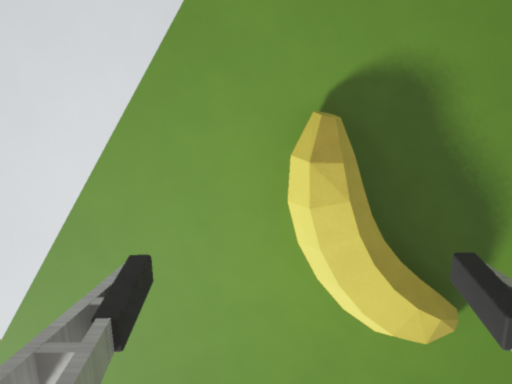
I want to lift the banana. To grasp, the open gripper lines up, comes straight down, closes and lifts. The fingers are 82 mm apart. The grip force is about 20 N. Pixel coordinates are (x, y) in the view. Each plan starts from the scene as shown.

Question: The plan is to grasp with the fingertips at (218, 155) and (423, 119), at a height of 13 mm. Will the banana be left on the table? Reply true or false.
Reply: true

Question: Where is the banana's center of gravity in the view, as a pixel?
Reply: (360, 252)

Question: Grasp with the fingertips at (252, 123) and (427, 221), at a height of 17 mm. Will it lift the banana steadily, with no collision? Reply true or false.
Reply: false
